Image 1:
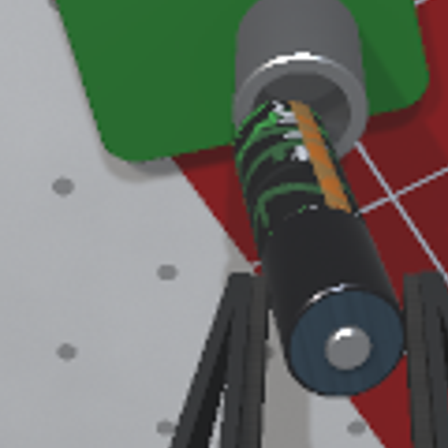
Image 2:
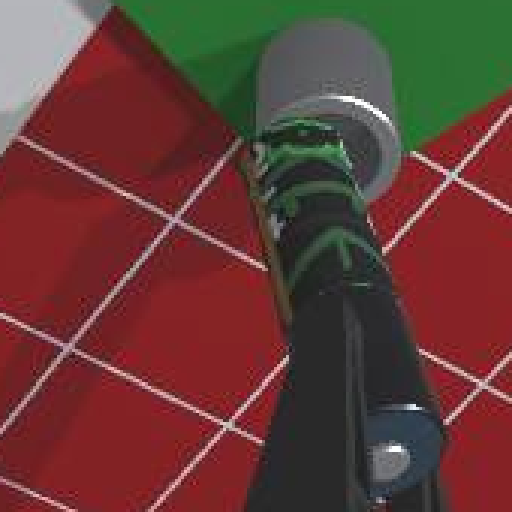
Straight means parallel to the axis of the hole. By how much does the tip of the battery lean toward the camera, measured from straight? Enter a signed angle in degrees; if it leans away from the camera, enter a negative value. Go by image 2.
4°
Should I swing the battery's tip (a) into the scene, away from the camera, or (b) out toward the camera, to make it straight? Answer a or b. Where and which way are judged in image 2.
a
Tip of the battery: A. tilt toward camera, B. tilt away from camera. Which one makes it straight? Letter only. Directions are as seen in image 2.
B
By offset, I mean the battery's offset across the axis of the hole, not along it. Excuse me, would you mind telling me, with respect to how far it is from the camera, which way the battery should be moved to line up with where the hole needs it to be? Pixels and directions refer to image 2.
Farther from the camera
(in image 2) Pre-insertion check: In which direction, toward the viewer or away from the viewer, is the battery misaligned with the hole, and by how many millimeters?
Toward the viewer, 1.3 mm
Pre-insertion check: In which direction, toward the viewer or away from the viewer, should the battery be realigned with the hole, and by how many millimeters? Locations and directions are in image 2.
Away from the viewer, 1.3 mm
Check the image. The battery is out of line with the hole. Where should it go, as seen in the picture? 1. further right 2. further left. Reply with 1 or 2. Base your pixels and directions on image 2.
1
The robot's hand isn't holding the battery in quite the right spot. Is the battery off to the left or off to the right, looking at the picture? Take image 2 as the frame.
It's off to the left.
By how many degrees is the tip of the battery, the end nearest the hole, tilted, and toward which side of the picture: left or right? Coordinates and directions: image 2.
11° to the left
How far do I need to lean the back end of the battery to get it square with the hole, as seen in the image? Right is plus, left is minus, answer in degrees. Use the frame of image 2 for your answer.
-11°
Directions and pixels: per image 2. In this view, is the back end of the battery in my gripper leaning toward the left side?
No
